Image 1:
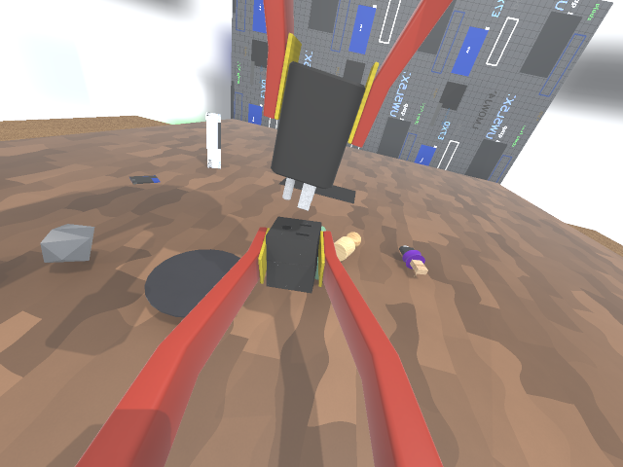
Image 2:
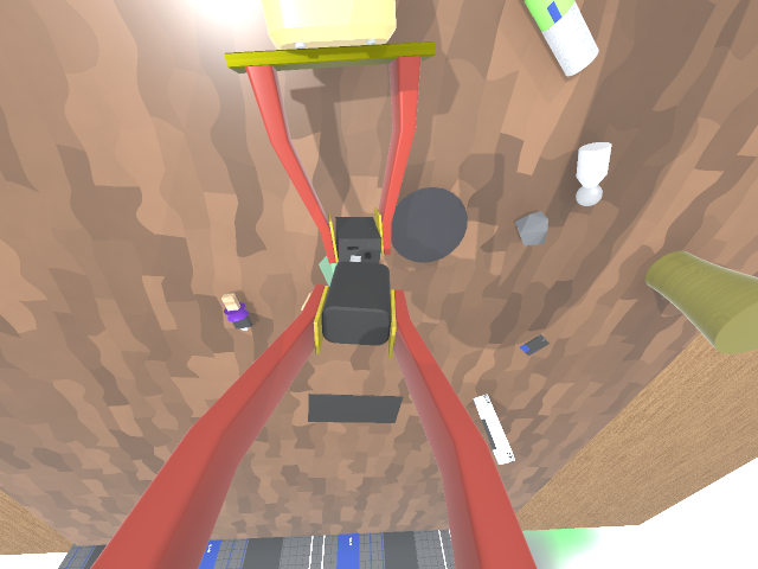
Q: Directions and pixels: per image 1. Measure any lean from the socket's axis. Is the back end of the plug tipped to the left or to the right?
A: right
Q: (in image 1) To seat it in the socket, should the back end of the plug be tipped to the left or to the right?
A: left
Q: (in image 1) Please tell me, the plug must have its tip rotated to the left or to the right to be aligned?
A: To the right.
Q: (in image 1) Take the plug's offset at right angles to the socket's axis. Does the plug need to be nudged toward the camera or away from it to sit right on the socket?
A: Away from it
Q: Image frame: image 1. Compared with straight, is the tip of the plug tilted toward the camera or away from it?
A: The tip is tilted 5° away from the camera.
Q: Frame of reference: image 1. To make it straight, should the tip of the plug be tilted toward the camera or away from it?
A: The tip should be tilted 5° toward the camera.
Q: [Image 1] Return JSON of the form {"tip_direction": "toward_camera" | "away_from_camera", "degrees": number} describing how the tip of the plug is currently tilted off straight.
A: {"tip_direction": "away_from_camera", "degrees": 5}
